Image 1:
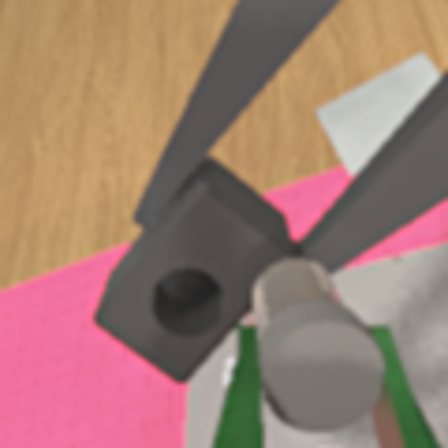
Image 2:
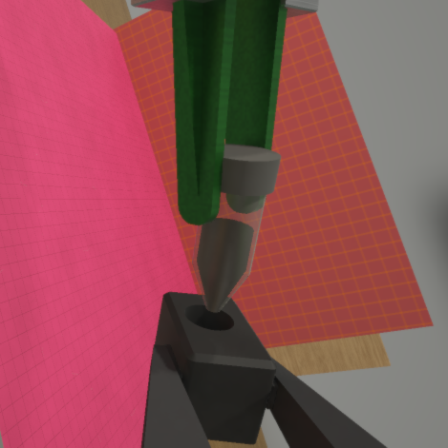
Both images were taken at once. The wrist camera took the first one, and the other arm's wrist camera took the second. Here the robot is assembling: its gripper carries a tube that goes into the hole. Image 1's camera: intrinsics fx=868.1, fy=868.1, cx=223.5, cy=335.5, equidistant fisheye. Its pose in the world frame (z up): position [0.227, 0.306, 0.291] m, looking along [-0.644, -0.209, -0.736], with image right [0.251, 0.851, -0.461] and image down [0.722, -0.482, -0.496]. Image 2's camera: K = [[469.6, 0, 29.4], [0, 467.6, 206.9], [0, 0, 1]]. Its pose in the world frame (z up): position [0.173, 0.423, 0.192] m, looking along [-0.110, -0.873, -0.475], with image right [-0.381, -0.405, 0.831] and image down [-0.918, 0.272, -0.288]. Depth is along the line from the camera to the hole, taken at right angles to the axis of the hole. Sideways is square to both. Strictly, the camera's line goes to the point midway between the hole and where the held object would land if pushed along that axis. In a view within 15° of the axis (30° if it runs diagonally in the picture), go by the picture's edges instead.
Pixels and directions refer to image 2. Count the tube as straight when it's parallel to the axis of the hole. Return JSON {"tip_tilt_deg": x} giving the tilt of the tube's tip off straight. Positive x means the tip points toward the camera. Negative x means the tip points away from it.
{"tip_tilt_deg": -3}

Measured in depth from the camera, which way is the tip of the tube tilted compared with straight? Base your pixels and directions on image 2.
Away from the camera

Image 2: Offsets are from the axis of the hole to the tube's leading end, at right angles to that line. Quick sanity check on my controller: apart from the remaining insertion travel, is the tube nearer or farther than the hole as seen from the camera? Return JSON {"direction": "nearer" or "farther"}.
{"direction": "nearer"}

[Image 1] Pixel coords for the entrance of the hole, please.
(188, 303)

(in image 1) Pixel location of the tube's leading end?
(285, 273)

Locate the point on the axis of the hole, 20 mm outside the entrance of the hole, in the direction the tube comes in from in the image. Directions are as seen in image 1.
(184, 338)

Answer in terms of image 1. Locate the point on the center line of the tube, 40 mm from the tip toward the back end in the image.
(315, 356)

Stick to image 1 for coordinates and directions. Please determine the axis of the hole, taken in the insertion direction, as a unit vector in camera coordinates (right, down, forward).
[0.00, -0.40, 0.92]

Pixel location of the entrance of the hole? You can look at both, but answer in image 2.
(208, 317)

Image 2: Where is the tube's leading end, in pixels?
(213, 308)

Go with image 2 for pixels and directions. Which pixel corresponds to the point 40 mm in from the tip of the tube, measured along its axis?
(235, 182)

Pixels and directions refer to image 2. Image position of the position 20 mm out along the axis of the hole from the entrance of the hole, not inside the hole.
(219, 266)

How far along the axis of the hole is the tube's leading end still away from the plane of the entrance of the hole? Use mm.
16 mm

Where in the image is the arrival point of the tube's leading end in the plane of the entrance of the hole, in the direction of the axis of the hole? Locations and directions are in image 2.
(203, 354)

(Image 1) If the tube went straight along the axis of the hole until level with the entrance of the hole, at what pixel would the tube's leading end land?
(281, 249)
